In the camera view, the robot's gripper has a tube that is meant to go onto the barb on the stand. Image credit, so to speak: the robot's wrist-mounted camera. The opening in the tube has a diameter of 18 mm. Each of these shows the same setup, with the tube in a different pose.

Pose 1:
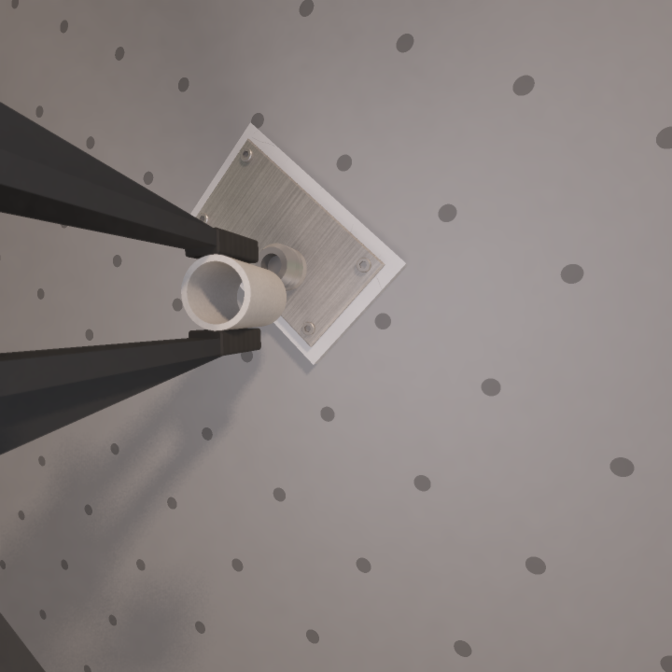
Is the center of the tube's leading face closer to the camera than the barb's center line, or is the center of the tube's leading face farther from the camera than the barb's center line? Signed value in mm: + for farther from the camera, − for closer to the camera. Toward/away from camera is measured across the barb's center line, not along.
0.9

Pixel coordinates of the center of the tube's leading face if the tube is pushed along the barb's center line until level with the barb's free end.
(264, 297)

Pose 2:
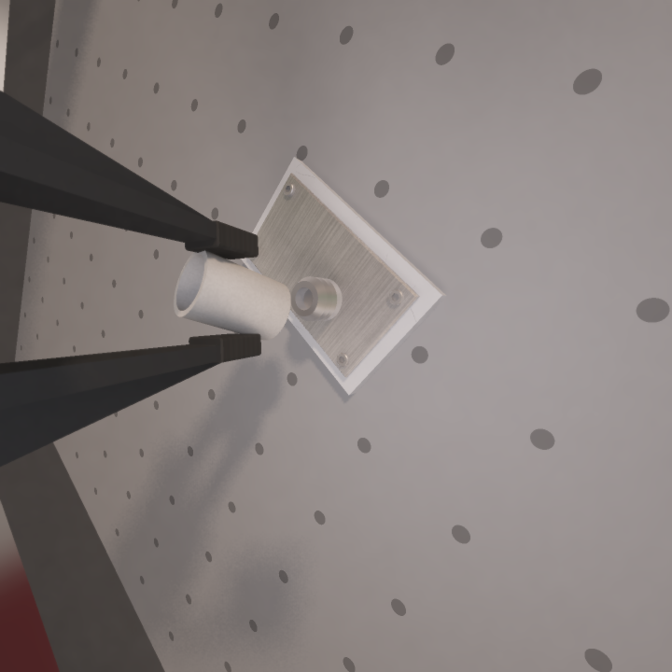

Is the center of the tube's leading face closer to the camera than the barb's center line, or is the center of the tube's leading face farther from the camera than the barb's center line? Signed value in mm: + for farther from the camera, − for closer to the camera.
4.3

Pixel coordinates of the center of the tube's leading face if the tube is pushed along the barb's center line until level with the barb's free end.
(295, 311)

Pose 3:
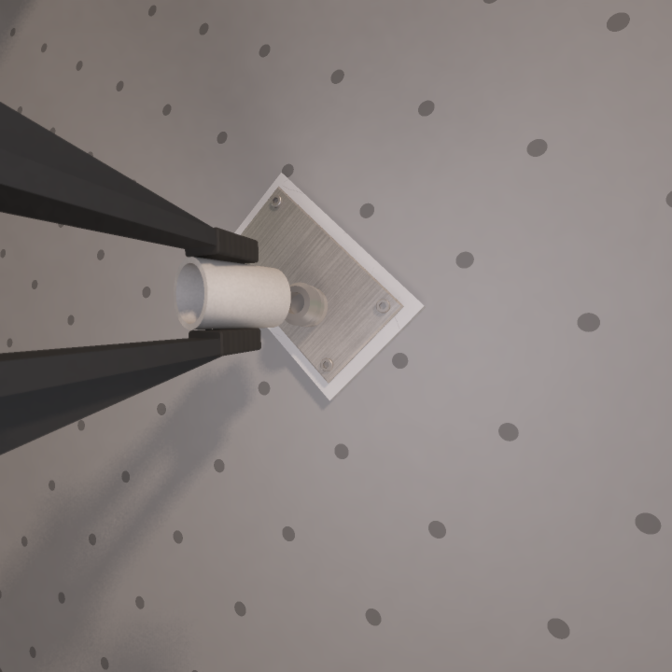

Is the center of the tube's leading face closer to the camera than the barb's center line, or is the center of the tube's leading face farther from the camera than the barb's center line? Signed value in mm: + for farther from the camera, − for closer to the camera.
2.8

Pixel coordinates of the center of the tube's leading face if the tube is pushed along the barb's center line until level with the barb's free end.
(288, 302)

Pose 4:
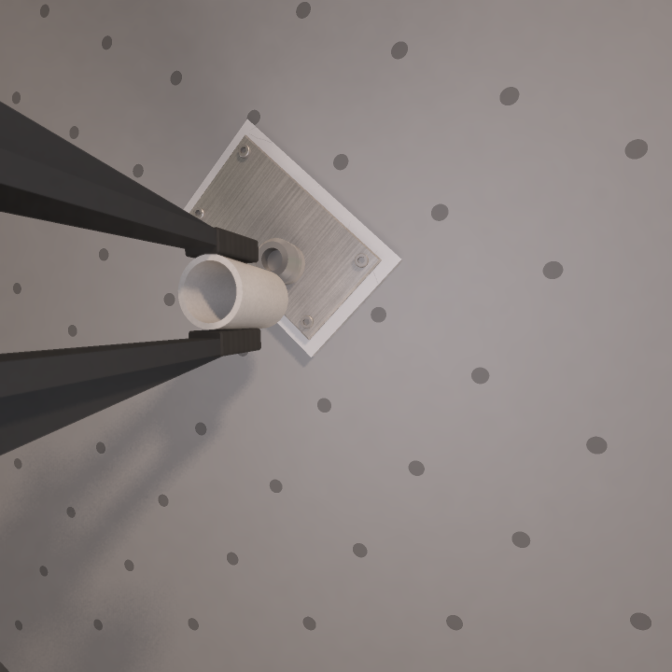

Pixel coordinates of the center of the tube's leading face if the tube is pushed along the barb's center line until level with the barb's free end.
(269, 300)

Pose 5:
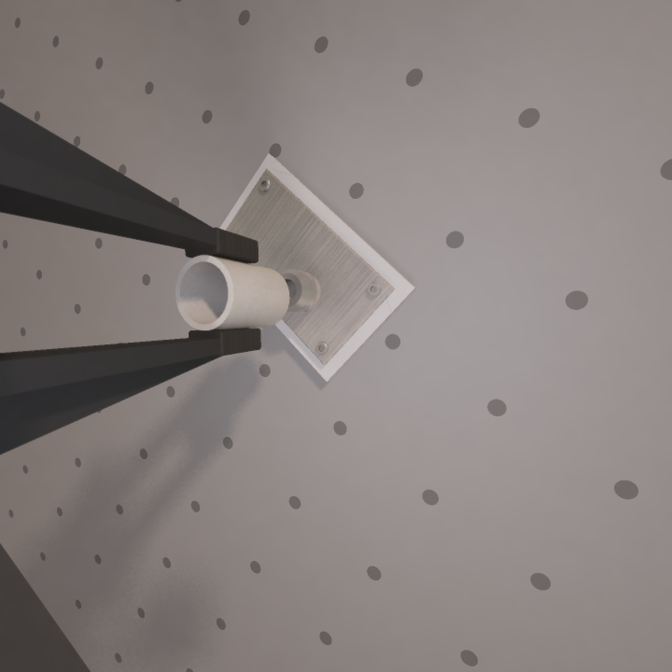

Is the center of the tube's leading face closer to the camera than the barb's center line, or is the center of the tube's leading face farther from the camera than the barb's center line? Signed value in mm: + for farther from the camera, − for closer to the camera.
1.5

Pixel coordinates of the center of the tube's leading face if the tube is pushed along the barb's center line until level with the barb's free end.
(283, 299)

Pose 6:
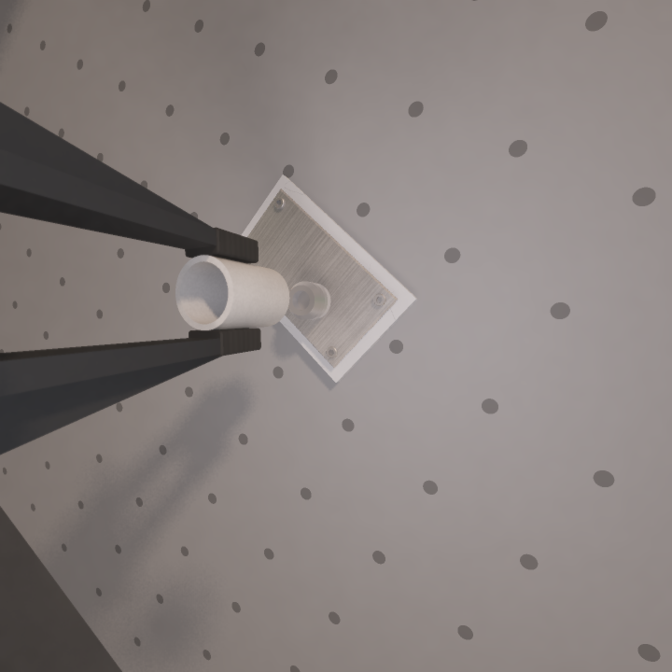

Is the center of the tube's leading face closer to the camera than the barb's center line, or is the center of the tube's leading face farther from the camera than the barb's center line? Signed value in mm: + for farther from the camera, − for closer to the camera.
0.0

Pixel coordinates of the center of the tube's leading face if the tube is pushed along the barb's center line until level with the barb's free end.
(300, 300)

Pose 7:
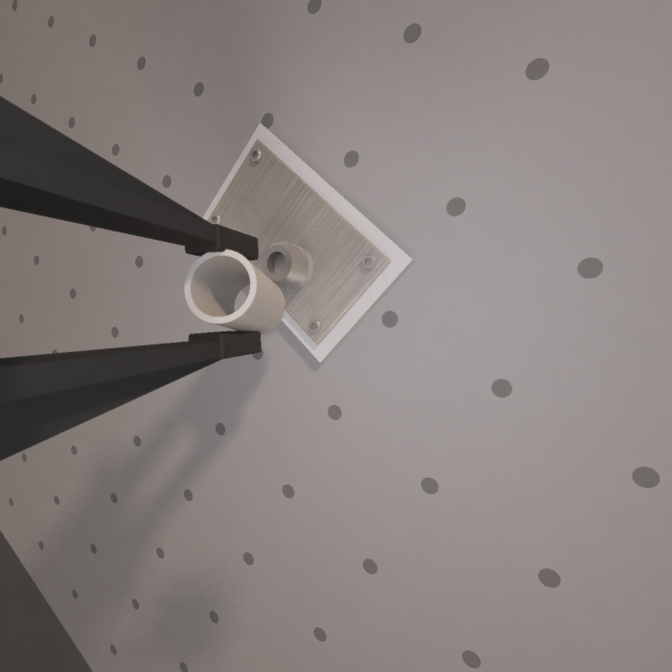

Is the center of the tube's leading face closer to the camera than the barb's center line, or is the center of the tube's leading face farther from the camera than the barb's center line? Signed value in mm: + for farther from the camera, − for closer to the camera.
2.5

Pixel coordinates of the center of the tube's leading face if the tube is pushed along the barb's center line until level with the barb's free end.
(266, 306)

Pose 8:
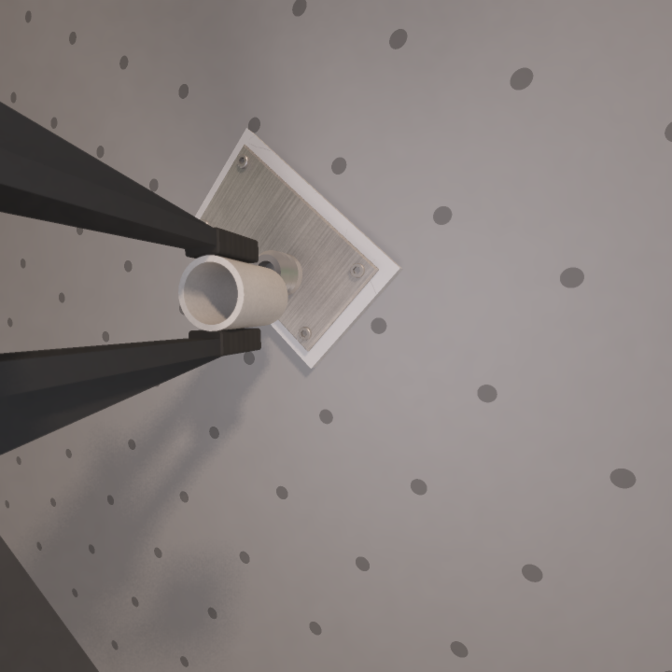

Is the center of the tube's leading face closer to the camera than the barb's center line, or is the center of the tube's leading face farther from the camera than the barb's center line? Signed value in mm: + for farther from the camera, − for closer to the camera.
-1.8

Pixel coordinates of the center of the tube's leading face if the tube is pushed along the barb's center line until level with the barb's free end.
(268, 296)
